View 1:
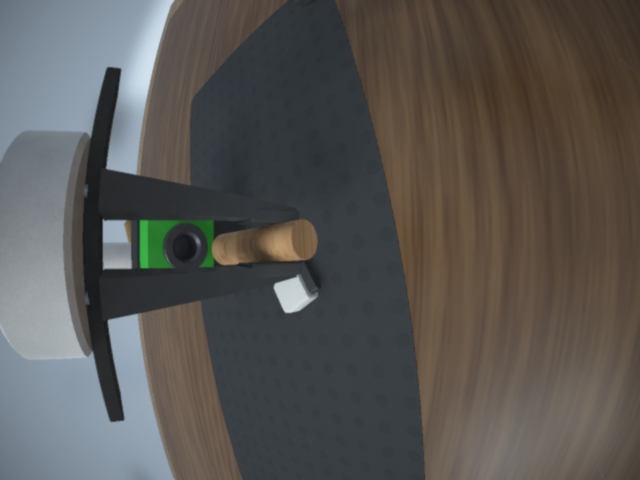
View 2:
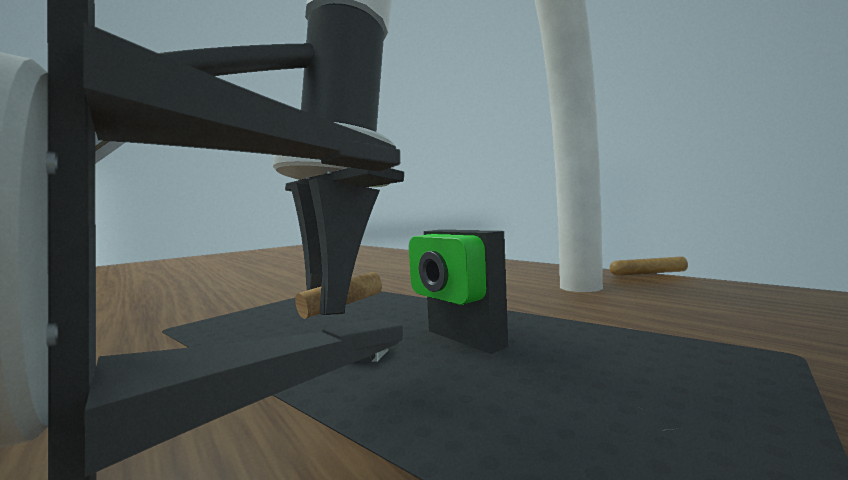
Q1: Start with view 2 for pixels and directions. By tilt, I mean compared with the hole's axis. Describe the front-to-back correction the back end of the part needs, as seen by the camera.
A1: Leaning away from the camera
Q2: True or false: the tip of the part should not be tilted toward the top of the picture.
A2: True
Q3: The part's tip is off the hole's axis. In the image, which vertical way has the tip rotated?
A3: Up
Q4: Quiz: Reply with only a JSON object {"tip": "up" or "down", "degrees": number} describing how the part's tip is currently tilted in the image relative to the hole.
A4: {"tip": "up", "degrees": 6}
